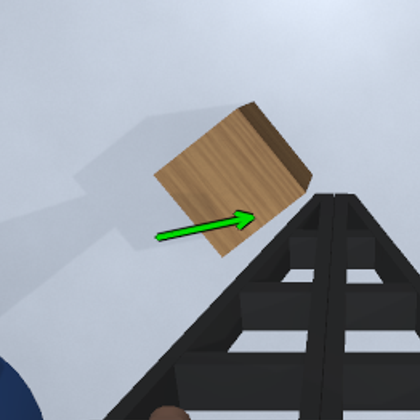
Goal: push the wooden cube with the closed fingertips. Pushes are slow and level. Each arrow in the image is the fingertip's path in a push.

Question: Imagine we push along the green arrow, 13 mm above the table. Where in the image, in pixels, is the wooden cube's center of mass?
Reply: (239, 174)

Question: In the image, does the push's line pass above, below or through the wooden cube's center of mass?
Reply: Below it

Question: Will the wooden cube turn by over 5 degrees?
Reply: Yes.
